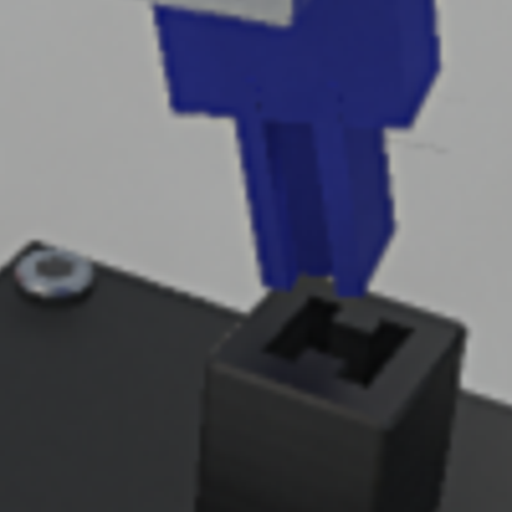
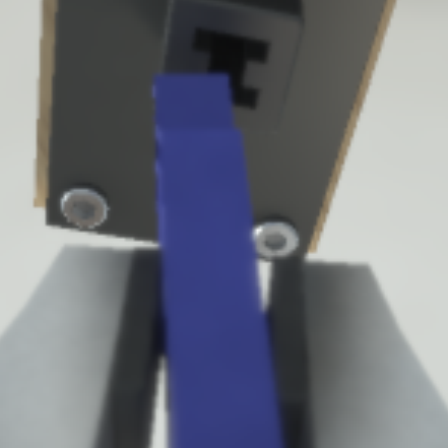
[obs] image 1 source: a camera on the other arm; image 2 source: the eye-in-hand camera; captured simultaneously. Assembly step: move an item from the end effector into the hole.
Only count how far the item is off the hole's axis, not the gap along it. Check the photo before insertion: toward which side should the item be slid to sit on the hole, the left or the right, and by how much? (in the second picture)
The right, 3 mm
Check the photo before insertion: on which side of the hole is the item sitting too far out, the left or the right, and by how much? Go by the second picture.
The left, 3 mm
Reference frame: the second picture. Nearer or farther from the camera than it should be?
farther
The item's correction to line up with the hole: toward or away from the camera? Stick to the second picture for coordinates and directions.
Toward
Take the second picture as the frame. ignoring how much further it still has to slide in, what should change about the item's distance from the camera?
make it closer
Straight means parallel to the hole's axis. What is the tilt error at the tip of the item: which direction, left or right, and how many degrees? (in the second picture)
Left, 7.0°
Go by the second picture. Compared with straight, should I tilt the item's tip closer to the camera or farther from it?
Farther from the camera.
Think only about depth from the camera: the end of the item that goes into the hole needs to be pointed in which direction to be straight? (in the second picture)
Away from the camera
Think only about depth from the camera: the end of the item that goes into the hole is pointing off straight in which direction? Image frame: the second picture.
Toward the camera
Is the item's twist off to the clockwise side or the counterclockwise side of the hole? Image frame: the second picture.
counterclockwise
